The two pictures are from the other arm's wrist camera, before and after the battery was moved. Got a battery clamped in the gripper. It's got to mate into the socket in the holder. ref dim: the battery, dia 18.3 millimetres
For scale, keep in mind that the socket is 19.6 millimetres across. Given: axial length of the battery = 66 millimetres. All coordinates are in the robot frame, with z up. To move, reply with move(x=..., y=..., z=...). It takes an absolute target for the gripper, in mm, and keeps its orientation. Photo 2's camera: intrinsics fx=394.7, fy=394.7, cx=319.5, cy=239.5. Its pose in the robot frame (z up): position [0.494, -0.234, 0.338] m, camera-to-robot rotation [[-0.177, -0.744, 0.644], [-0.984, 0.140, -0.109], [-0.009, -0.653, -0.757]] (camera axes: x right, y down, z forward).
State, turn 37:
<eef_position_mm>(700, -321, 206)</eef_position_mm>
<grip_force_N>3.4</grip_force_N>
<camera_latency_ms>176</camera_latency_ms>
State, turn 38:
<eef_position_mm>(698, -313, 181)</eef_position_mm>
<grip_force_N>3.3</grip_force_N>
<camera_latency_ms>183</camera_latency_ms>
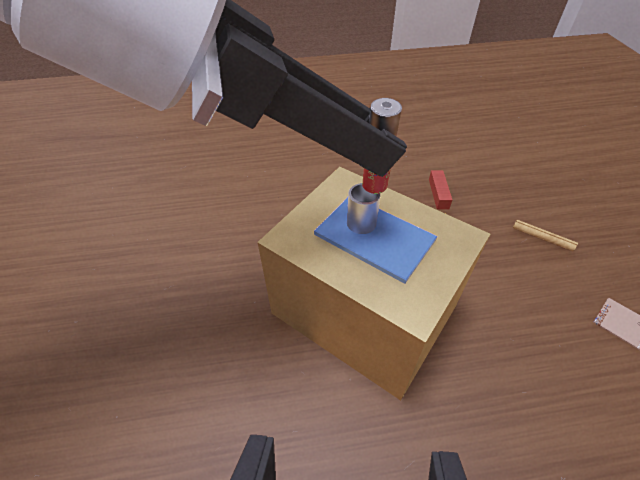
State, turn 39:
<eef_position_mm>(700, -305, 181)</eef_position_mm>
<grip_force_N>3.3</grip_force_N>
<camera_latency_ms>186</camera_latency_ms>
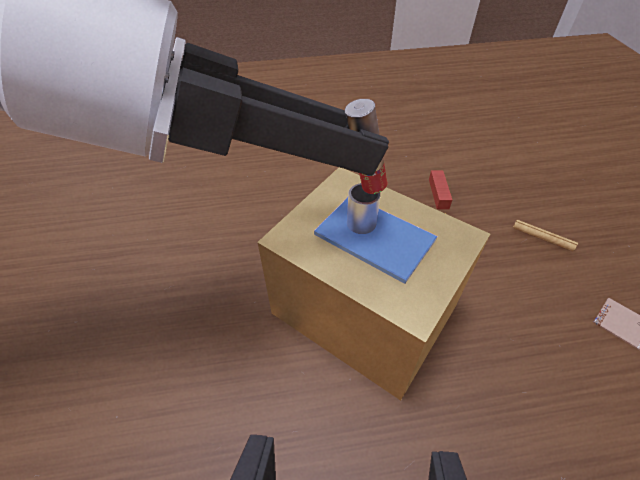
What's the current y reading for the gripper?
-305 mm

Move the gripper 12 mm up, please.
move(x=700, y=-305, z=193)

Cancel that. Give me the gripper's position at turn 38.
(698, -313, 181)
